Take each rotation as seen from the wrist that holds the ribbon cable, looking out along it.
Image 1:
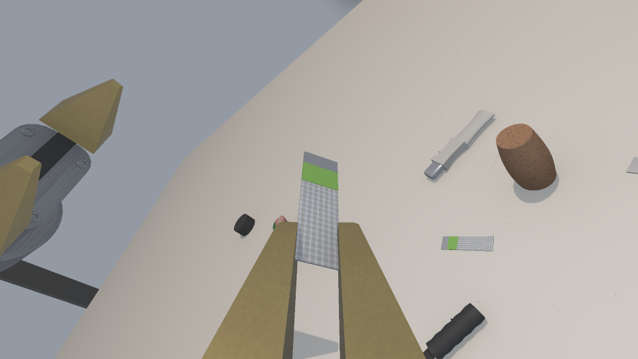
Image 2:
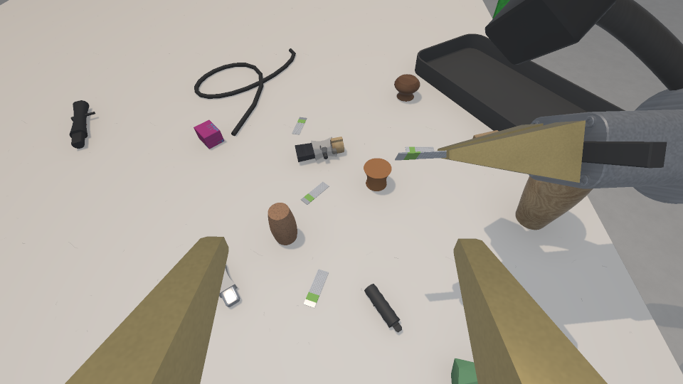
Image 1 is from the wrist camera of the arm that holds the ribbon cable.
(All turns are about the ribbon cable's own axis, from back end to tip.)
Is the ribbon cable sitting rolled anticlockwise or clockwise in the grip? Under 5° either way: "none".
clockwise
